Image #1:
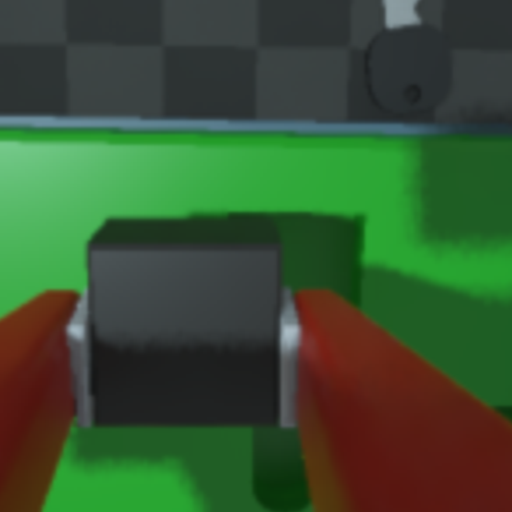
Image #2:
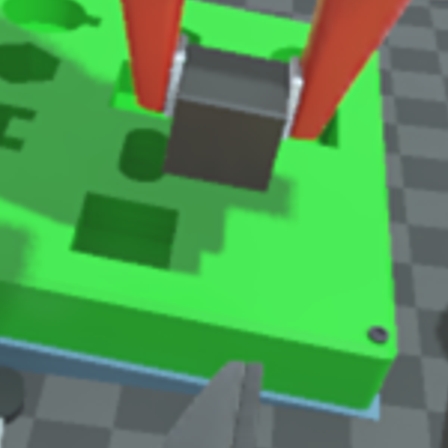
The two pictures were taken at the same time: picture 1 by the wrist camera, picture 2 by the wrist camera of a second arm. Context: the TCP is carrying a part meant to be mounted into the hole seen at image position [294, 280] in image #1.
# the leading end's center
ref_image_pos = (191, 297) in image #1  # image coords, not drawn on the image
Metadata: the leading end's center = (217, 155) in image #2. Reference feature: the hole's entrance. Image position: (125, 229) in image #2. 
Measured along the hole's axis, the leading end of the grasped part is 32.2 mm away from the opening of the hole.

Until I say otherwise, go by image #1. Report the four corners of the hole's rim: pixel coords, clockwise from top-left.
(228, 211), (366, 213), (357, 346), (225, 343)
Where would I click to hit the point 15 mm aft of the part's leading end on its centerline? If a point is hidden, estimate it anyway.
(187, 324)
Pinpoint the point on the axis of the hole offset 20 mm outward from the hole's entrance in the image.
(304, 306)
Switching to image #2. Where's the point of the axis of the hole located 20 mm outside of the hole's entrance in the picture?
(135, 169)
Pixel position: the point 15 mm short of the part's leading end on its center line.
(229, 102)
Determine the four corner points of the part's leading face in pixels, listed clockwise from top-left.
(174, 120), (266, 138), (263, 193), (164, 174)
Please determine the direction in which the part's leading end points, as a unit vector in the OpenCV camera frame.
[-0.15, 0.70, 0.70]
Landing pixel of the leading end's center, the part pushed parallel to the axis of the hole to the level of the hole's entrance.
(193, 254)
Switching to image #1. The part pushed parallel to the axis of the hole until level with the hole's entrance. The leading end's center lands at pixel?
(196, 255)
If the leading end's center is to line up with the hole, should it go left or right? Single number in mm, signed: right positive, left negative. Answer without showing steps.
19.2
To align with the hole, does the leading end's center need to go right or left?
Right
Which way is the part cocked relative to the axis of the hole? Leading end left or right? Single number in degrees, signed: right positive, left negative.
0
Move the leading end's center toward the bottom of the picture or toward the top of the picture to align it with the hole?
Down
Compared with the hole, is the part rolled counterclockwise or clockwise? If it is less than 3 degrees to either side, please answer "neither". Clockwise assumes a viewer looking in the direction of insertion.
neither
